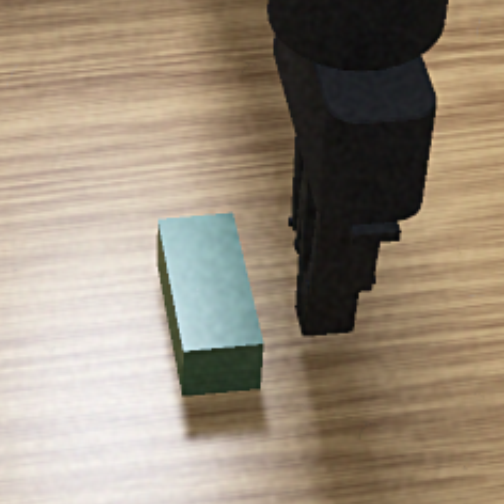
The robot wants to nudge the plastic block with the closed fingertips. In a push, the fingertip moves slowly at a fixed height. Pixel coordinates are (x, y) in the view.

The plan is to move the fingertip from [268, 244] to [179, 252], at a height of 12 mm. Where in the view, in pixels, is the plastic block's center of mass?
[208, 302]

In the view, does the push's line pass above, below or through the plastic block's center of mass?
Above it

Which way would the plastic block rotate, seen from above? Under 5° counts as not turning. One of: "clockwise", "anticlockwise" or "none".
anticlockwise
